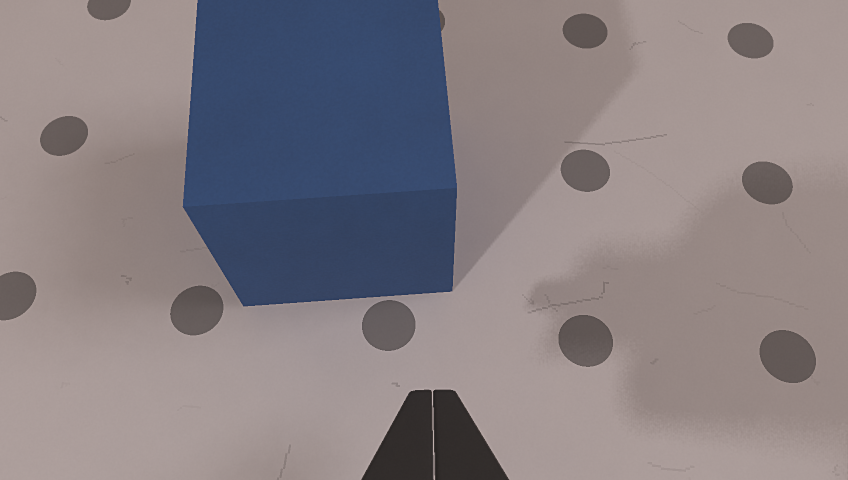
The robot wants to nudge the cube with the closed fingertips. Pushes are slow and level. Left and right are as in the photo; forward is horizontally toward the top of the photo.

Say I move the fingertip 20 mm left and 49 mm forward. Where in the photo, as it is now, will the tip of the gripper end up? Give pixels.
(348, 192)

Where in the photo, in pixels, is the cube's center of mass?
(333, 154)

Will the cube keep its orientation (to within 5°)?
Yes.
